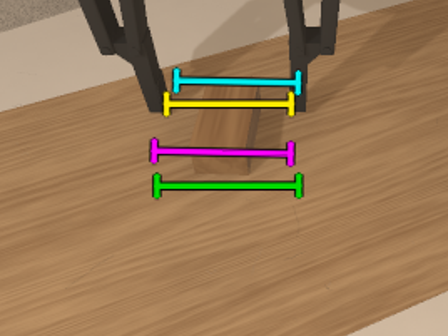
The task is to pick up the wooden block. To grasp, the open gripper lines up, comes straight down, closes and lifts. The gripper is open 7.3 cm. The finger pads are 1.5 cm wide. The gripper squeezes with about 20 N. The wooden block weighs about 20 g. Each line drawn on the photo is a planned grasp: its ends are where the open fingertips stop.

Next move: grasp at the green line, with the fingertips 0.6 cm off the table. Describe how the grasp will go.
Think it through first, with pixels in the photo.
Open fingertips: (156, 186) and (298, 185)
Way in: clear.
Between the pads: nothing. They close 0.5 cm to the side of it.
Answer: The fingers miss it, and close on air.
